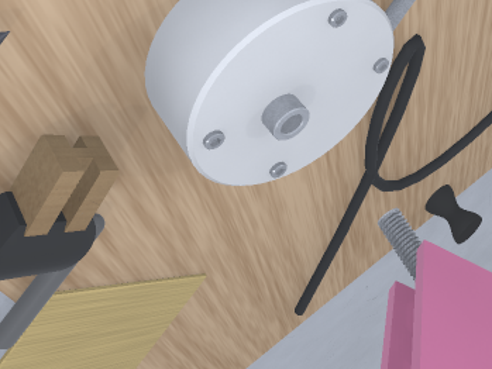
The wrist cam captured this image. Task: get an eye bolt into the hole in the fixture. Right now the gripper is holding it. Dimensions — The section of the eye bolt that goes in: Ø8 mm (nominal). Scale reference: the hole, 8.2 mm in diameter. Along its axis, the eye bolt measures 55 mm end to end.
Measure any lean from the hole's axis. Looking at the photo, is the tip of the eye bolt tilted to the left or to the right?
To the right.
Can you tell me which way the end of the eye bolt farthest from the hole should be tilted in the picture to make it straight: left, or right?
Right
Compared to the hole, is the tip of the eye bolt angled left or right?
Right.
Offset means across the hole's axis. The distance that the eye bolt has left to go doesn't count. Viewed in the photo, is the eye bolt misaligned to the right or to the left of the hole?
Right
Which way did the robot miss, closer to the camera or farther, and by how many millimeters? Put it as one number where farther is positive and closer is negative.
-2.1 mm
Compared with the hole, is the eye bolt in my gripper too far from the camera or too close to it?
It's too close to the camera.
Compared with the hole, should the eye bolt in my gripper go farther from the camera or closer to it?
It should go farther from the camera.
